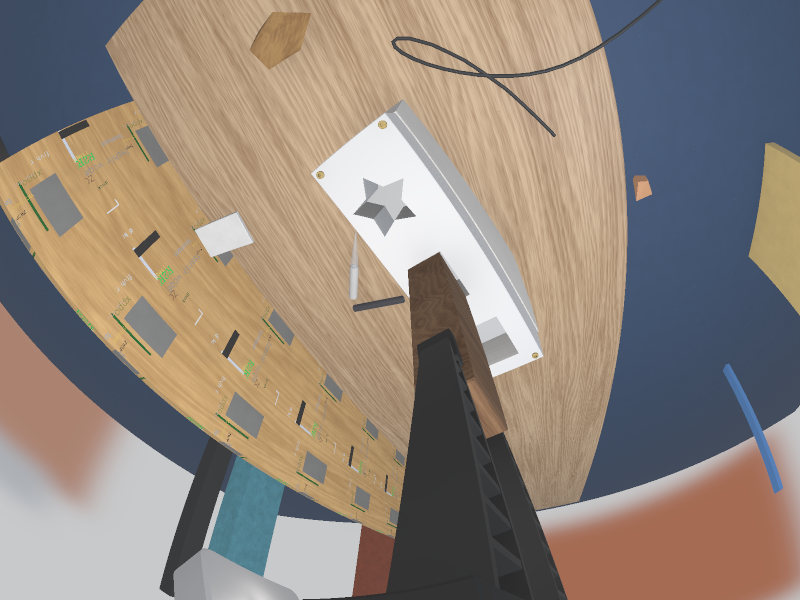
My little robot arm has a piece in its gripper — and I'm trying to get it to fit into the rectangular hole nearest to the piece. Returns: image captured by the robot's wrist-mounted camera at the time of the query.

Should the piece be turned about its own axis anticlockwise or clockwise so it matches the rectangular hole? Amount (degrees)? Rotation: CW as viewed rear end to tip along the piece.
anticlockwise, 4 degrees
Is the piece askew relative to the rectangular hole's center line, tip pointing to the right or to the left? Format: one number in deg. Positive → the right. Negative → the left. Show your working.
Tip at (437, 282)
50 mm back along its center line: (446, 322)
If it were straight, that would be at (429, 323)
The difference has a component of 15.8 px to the right
At about 1.75 px/mm, that's 15.8 / 1.75 = 9.0 mm
Its rear end leans asin(9.0 / 50) = 10° that way, so its tip points to the left
Answer: -10
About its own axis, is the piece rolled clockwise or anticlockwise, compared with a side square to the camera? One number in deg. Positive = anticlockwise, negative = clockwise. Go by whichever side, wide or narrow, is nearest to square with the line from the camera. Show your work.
Across its tip, its midline runs from (422, 289) to (451, 274)
Square to the camera, that would run from (420, 285) to (453, 278)
So it's rolled about 17° anticlockwise
Answer: +17
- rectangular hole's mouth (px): (440, 281)
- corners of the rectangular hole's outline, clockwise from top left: (409, 268), (440, 250), (469, 294), (440, 309)
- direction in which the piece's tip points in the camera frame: [0.02, -0.51, 0.86]
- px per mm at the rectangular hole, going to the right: 1.4
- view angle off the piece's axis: 28 degrees
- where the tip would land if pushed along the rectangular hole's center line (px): (437, 279)
